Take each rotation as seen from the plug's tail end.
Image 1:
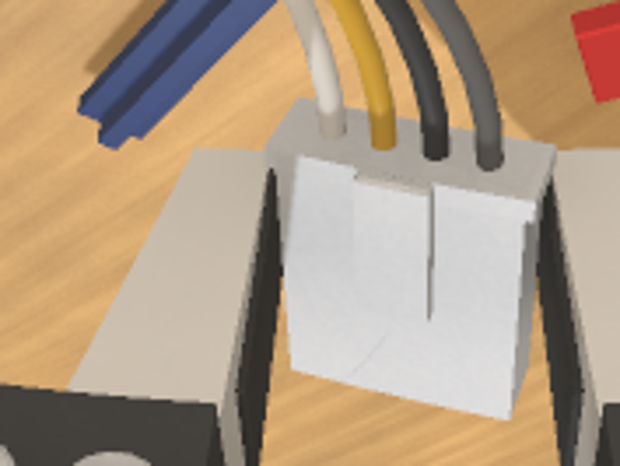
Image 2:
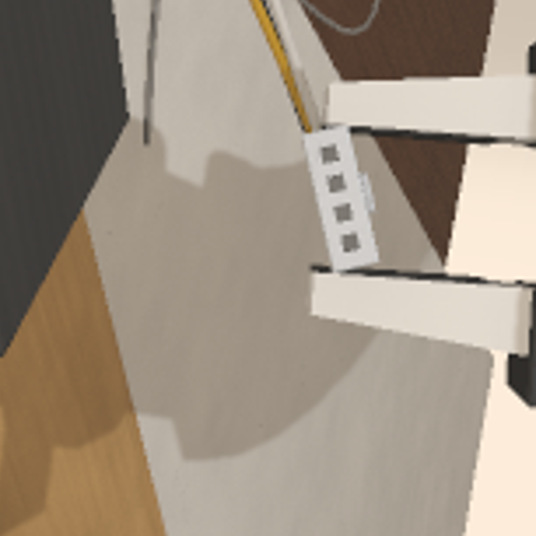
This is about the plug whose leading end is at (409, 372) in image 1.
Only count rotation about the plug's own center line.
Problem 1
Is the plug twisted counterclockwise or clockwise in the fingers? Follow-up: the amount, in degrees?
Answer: 18 degrees clockwise
